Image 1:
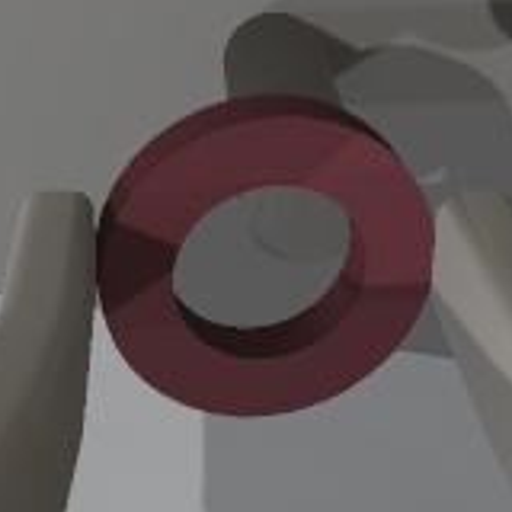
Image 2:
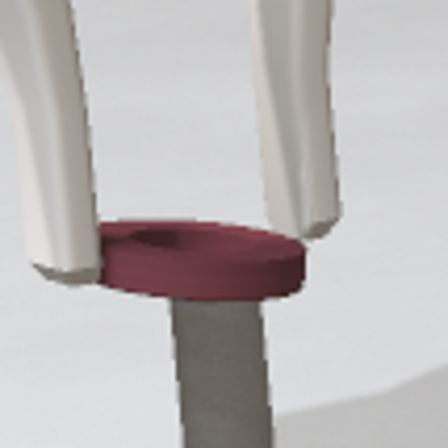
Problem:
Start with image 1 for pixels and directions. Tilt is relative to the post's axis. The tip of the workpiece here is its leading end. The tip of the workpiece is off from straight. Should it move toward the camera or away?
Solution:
away

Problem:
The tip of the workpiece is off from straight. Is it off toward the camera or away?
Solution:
toward

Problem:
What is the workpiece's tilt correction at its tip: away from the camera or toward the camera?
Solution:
The tip needs 5° away from the camera.

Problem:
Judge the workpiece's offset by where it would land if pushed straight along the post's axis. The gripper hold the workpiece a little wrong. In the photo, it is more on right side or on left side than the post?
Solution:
Left side

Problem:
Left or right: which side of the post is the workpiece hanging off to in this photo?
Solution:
left

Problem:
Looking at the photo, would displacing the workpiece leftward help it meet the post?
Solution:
No

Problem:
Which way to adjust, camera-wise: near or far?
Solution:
Near.

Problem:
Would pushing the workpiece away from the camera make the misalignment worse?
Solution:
Yes

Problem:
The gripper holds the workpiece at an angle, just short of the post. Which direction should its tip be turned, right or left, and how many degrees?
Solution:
Right, 8 degrees
